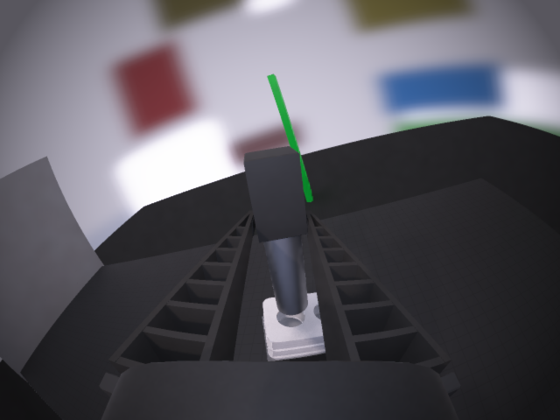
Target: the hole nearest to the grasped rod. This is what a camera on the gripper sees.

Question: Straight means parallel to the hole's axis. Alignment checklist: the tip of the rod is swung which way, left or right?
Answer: right
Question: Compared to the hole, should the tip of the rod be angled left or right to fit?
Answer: Left.
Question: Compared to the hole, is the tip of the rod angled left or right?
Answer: Right.
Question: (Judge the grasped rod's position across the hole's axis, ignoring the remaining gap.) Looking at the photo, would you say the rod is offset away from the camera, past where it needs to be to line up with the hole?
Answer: No
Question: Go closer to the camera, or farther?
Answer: Farther.
